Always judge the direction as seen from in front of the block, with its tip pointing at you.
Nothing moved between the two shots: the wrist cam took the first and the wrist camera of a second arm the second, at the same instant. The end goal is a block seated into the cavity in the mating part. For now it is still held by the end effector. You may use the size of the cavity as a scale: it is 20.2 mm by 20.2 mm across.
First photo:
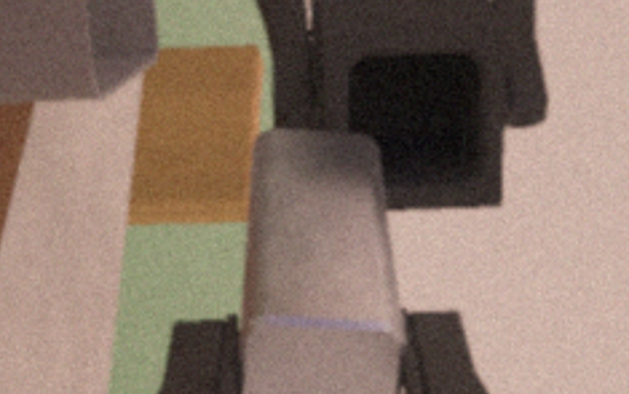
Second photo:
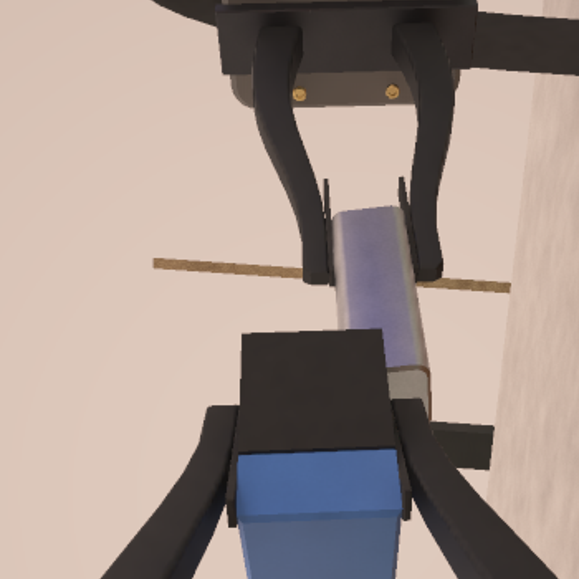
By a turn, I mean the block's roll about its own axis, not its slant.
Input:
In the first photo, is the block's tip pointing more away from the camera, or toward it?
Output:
away
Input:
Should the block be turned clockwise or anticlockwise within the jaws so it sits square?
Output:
clockwise
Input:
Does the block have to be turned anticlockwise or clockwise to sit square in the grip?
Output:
clockwise
